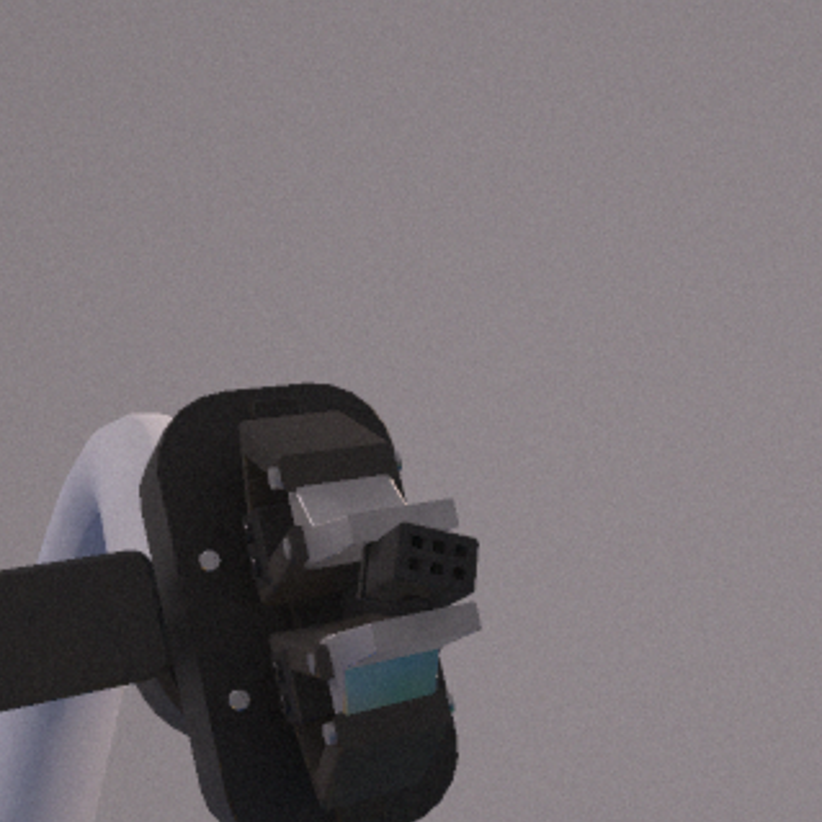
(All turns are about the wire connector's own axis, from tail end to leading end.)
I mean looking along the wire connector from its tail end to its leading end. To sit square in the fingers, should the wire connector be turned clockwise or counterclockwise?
clockwise
